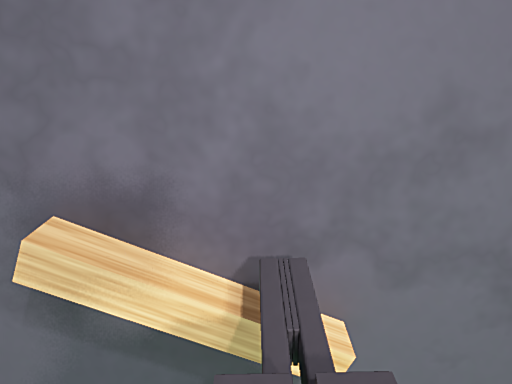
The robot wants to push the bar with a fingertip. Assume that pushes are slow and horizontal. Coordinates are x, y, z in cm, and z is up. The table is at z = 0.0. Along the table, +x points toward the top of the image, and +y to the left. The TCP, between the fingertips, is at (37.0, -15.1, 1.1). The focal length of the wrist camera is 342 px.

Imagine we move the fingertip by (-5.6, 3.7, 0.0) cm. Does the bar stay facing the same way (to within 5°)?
No.

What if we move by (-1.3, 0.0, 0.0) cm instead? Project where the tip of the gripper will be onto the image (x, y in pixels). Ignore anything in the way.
(281, 299)
